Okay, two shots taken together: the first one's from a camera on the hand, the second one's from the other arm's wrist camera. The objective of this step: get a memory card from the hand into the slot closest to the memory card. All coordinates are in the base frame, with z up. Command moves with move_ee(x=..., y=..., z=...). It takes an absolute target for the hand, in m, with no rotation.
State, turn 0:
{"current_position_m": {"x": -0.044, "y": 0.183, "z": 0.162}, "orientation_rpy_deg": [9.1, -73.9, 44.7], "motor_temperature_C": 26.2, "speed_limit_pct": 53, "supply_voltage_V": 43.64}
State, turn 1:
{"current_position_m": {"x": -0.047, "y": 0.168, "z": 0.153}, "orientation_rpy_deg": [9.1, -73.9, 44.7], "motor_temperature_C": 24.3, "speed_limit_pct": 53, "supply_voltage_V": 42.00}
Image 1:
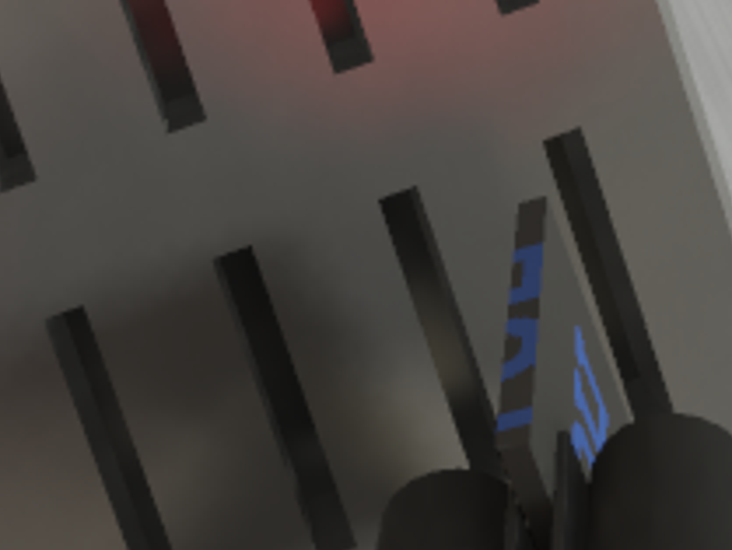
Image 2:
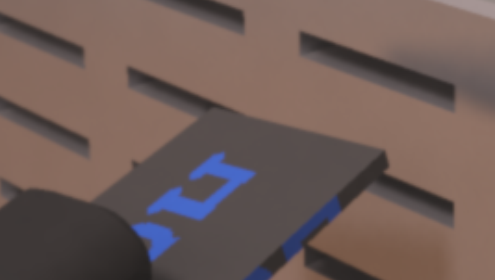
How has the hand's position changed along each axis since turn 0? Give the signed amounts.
{"x": -0.003, "y": -0.015, "z": -0.009}
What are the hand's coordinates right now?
{"x": -0.047, "y": 0.168, "z": 0.153}
